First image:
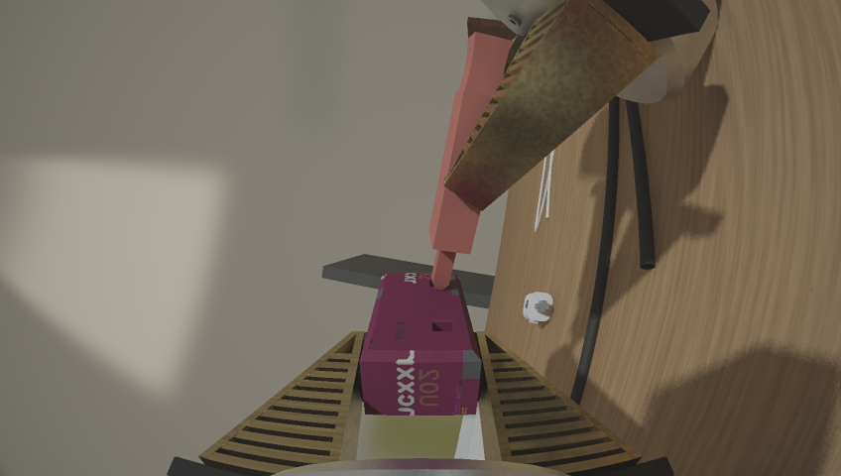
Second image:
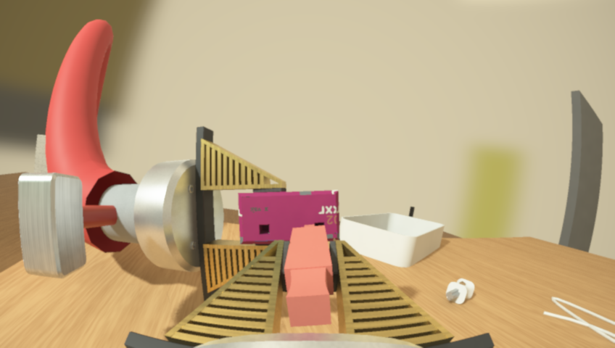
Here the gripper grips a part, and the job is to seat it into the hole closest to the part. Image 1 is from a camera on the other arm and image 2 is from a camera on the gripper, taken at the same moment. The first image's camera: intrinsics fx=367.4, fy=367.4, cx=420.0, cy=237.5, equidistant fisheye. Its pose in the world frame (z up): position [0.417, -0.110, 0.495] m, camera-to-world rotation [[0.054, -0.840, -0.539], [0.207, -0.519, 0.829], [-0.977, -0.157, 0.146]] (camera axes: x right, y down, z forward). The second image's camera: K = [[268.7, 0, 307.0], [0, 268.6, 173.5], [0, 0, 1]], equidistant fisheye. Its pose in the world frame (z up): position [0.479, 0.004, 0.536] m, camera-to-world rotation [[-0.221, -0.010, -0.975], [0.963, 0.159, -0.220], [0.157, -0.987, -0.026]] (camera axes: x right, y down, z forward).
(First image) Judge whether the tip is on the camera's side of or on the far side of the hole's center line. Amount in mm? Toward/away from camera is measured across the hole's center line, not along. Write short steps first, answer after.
Tip at [438, 288], hole at [438, 282]
Gap along the axis ≈ 0.5 mm
Pushed straight in, it lands at [438, 289]
Its miss has a component of 6.4 px towards the camera
Scale that way ≈ 1.18 px/mm
Offset = 6.4 / 1.18 = 5.4 mm
=> 5.4 mm to the camera's side
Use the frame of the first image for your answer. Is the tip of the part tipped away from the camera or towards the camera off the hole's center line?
Away
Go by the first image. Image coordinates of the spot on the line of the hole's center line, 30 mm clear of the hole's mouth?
[439, 193]
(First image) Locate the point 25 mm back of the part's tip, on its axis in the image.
[454, 214]
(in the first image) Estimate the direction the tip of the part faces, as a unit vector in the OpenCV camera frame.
[-0.17, 0.92, 0.35]
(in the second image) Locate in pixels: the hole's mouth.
[319, 227]
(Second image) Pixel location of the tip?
[309, 227]
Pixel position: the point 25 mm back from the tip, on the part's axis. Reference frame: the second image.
[309, 244]
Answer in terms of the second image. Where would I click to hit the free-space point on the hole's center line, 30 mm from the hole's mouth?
[328, 236]
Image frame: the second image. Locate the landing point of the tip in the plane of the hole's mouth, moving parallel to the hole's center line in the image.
[309, 227]
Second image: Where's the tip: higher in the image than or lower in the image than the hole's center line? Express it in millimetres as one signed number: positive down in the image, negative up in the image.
0.0
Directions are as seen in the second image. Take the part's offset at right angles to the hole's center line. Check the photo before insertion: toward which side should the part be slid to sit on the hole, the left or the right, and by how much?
The right, 5.4 mm
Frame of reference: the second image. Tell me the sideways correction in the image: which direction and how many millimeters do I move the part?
Right, 5.4 mm
